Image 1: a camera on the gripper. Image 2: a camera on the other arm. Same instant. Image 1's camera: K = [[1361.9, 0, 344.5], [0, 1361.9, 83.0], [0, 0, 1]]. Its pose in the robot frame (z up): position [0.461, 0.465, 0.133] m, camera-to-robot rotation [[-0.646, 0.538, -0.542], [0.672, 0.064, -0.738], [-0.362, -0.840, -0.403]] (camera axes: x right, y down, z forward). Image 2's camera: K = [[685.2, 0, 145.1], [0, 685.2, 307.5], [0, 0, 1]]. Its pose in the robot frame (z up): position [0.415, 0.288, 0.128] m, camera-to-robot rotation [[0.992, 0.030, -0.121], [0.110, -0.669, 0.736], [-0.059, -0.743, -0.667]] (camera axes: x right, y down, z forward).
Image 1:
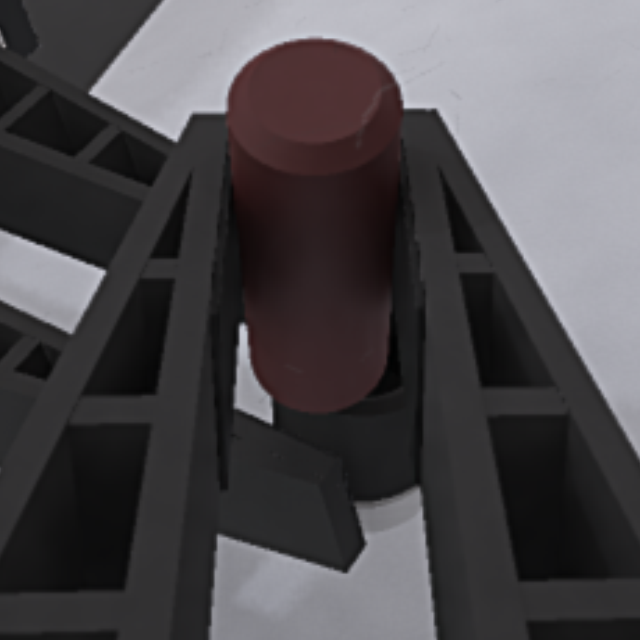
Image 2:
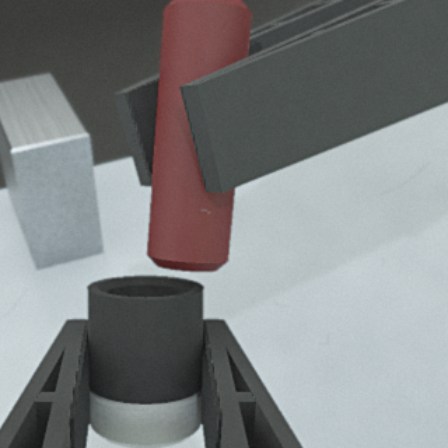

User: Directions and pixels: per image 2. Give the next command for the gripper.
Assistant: Swing the grasped rod's rear end 4.0° left and 3.3° towards the camera, pivoting on its tip. Move the grasped rod 6.4 mm left and 0.6 mm away from the camera. Then push it straight in.
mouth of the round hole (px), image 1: (362, 333)
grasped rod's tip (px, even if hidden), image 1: (318, 357)
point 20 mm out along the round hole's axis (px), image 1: (364, 199)
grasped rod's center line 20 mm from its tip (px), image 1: (316, 238)
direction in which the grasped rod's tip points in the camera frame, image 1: [-0.01, 0.64, 0.77]
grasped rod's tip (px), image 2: (186, 267)
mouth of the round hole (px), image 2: (145, 286)
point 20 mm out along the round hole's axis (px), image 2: (145, 156)
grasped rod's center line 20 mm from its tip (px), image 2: (197, 136)
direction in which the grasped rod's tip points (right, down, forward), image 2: [-0.07, 0.98, 0.18]
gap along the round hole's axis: 3.1 mm
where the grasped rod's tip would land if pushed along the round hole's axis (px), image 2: (186, 287)
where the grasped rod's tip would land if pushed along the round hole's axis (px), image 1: (319, 376)
